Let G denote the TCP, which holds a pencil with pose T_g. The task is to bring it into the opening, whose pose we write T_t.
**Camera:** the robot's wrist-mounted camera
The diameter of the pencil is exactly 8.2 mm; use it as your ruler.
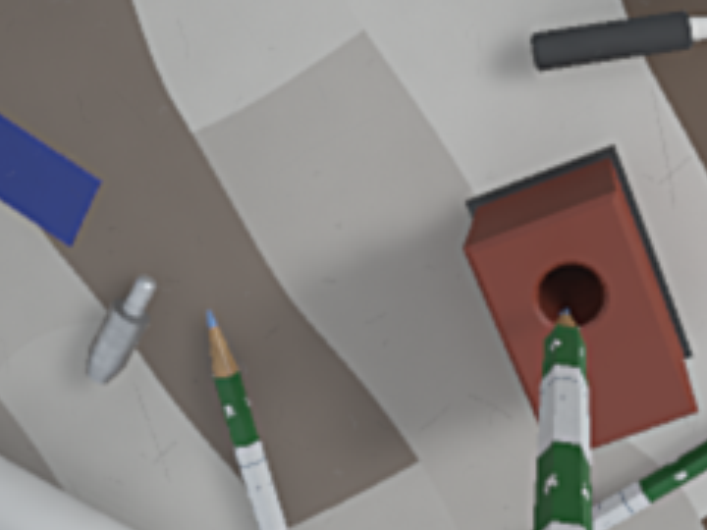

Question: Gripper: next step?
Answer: It's lined up and straight, so guide it straight in.
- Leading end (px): (565, 312)
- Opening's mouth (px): (570, 297)
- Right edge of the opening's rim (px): (605, 297)
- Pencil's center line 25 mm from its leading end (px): (564, 356)
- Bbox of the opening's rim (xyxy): [536, 264, 604, 329]
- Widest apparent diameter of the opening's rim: 68 px
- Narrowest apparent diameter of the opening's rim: 64 px
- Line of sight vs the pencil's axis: 19 degrees
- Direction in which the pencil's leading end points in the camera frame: [0.01, -0.29, 0.96]
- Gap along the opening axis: 0.0038 m
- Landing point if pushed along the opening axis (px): (565, 306)
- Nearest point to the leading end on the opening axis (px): (570, 303)
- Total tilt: 0 degrees
